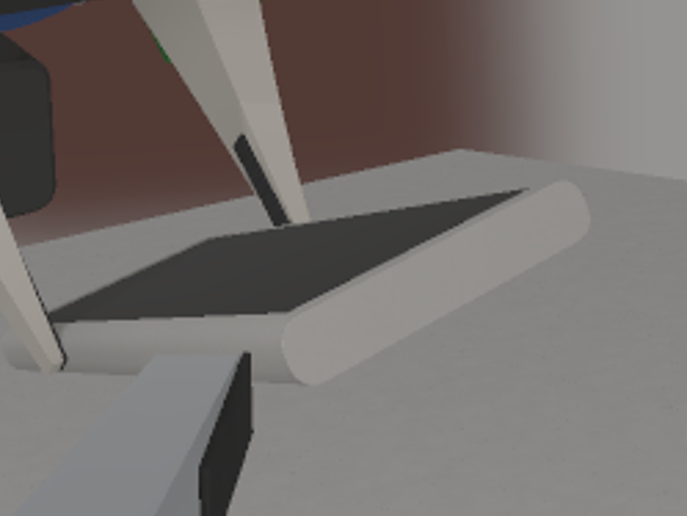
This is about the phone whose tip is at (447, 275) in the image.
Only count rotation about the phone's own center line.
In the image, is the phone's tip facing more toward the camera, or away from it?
toward
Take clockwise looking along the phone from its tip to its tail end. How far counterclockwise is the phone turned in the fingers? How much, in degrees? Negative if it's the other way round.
+8
